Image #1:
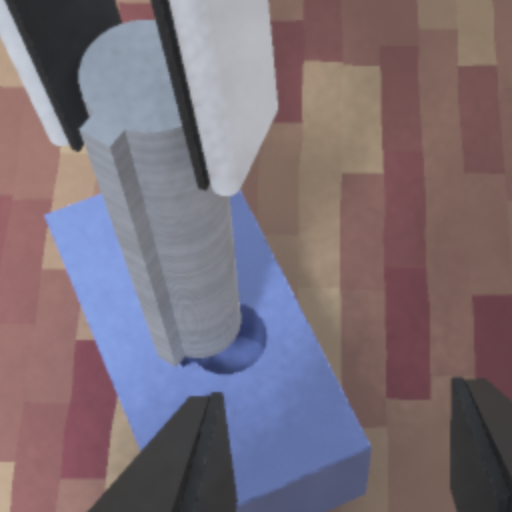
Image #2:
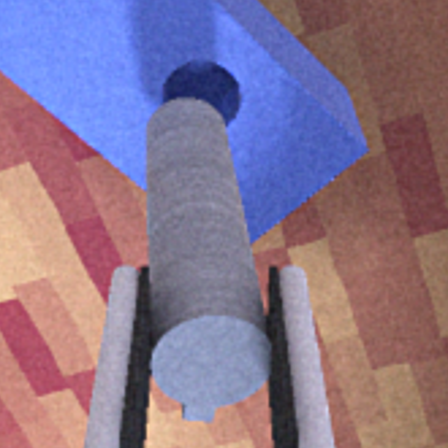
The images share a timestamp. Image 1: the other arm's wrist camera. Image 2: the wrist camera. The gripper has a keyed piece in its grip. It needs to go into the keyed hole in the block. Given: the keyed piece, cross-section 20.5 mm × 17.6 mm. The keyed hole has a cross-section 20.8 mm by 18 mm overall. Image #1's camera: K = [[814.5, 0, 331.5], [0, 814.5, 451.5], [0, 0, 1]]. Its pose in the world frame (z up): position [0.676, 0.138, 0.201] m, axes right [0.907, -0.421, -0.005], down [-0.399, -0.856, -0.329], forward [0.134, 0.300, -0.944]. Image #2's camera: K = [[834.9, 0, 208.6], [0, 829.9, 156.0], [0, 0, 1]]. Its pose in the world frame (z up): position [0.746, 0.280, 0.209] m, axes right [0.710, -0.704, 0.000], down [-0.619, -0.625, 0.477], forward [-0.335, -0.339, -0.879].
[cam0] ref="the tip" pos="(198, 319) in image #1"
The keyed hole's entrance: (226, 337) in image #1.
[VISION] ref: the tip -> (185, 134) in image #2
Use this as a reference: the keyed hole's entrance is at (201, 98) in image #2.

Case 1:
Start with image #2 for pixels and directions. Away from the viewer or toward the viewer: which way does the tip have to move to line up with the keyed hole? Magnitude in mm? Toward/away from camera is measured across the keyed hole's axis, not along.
Toward, 3.4 mm
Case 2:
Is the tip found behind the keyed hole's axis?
Yes
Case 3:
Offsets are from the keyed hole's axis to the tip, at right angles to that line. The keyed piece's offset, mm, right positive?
-3.2 mm
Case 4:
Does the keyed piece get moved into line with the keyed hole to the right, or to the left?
right
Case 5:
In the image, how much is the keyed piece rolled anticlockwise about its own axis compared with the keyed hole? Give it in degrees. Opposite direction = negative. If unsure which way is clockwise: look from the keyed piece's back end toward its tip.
34
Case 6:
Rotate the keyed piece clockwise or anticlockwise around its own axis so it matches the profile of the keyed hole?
Clockwise
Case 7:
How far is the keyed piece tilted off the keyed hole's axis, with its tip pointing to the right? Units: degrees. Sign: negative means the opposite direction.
-5
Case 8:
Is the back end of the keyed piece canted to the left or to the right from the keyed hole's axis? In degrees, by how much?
Right, 5°
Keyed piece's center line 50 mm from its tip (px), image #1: (169, 173)
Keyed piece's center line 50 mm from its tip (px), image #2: (202, 275)
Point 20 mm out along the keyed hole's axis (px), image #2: (200, 138)
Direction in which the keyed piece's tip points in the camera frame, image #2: [-0.08, -0.49, 0.87]
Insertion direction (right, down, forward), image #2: [0.00, -0.48, 0.88]
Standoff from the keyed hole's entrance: 12.0 mm
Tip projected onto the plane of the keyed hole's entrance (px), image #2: (186, 111)
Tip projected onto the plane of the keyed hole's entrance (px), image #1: (207, 345)
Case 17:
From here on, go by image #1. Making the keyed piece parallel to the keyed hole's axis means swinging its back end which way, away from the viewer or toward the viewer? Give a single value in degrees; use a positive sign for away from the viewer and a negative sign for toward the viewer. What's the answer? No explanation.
3
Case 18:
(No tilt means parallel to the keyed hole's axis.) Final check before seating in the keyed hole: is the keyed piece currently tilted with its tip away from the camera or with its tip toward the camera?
It is tilted with its tip 3° away from the camera.
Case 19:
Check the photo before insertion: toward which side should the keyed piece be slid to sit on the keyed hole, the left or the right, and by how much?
The right, 4.6 mm
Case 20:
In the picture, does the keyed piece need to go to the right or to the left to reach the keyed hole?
It needs to go to the right.
